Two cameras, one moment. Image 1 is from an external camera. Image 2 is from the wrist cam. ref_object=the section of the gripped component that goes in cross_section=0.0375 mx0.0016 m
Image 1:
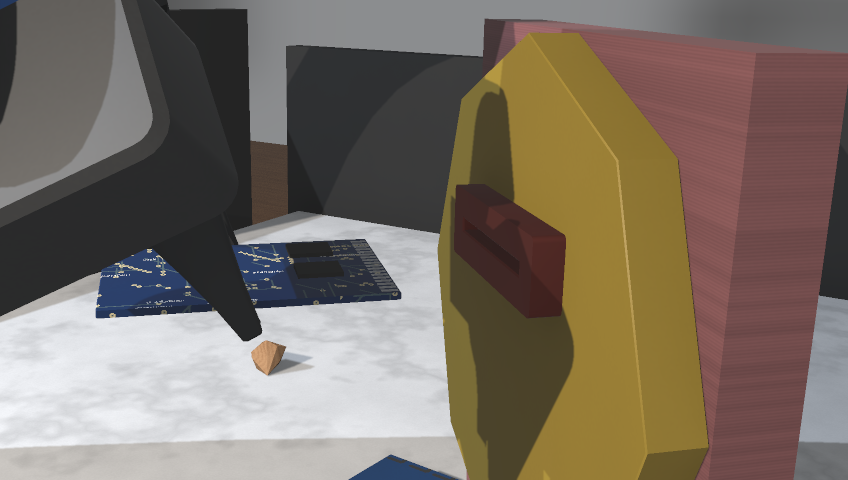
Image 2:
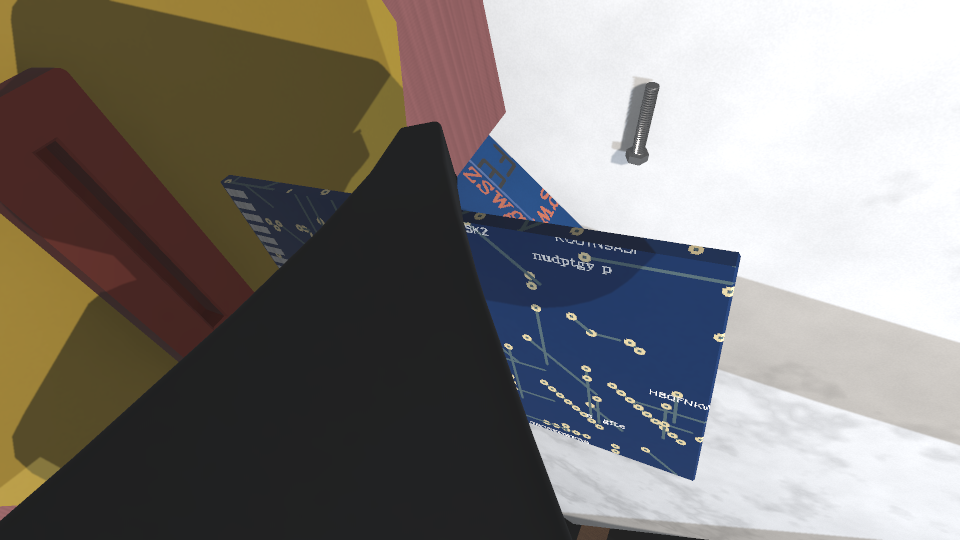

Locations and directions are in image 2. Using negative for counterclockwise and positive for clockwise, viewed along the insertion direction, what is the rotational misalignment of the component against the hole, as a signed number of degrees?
+3°
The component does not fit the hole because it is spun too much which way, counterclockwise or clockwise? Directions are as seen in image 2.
clockwise
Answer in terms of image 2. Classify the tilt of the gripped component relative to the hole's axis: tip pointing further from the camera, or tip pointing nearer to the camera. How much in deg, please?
0°
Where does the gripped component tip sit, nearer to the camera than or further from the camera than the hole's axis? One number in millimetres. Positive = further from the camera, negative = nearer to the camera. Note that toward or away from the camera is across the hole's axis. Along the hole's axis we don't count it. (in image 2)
9
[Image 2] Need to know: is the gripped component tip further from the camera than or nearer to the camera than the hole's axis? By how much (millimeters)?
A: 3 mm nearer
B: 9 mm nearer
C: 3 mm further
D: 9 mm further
D
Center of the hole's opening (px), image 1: (488, 244)
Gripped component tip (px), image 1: (382, 266)
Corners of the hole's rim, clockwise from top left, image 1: (463, 218), (518, 262), (518, 276), (462, 229)
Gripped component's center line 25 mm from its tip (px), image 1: (270, 272)
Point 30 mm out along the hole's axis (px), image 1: (356, 250)
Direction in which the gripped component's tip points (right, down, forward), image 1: [0.97, -0.05, 0.25]
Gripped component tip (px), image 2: (290, 278)
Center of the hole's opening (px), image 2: (148, 249)
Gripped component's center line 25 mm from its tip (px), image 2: (422, 315)
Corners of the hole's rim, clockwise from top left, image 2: (36, 153), (56, 140), (225, 316), (214, 328)
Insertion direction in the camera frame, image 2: [-0.87, -0.19, 0.46]
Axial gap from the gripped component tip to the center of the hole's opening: 23 mm
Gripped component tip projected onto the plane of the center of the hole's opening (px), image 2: (201, 253)
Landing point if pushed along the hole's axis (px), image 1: (478, 261)
